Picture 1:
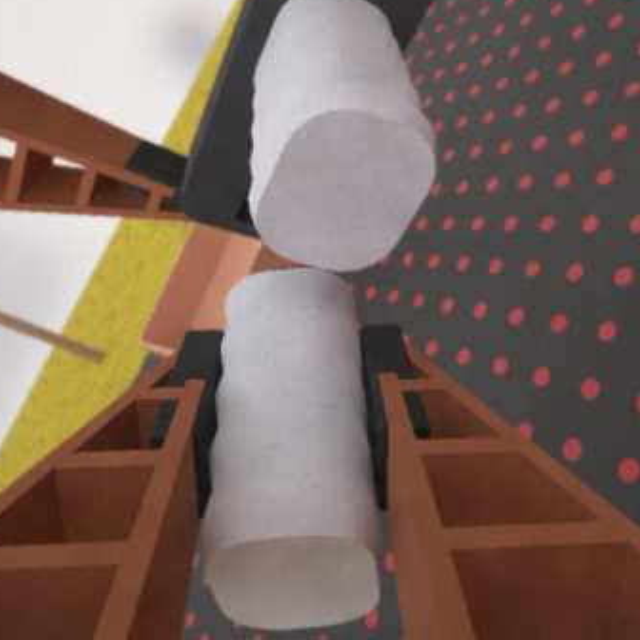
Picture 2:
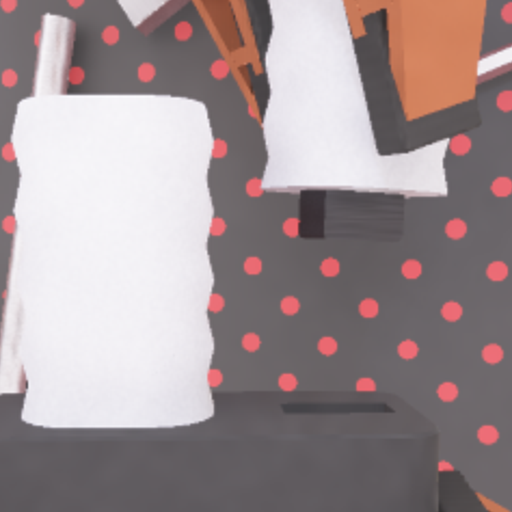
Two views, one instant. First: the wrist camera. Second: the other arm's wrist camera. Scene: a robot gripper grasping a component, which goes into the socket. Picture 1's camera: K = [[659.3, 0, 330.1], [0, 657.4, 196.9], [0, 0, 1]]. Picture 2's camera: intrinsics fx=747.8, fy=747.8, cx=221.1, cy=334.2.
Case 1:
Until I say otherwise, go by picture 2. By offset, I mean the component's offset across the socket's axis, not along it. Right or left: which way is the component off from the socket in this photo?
It's off to the right.
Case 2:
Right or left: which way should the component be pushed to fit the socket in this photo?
It should be pushed to the left.
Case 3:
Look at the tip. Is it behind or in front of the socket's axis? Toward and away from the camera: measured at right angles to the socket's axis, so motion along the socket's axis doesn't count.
Behind
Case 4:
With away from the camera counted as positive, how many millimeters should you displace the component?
-8.8 mm
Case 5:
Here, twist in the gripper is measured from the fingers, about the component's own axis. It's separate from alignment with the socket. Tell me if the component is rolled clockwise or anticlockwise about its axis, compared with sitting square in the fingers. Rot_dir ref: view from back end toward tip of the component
Anticlockwise
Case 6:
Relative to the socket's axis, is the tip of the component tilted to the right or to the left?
Left
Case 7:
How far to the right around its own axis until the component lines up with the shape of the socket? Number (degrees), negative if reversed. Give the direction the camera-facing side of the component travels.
-29
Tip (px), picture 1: (293, 296)
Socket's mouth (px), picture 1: (262, 195)
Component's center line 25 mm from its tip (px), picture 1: (294, 398)
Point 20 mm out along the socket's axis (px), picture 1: (262, 250)
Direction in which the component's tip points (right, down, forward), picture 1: [-0.05, -0.60, 0.80]
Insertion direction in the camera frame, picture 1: [-0.08, -0.58, 0.81]
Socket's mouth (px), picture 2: (336, 408)
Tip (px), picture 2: (350, 239)
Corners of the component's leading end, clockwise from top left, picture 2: (300, 238), (373, 240), (399, 241), (325, 238)
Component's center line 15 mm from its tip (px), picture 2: (355, 150)
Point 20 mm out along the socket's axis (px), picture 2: (338, 287)
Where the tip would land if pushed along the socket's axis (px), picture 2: (347, 397)
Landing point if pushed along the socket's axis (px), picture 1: (290, 216)
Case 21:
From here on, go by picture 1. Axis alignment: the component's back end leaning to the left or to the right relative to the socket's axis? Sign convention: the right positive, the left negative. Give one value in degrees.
-1
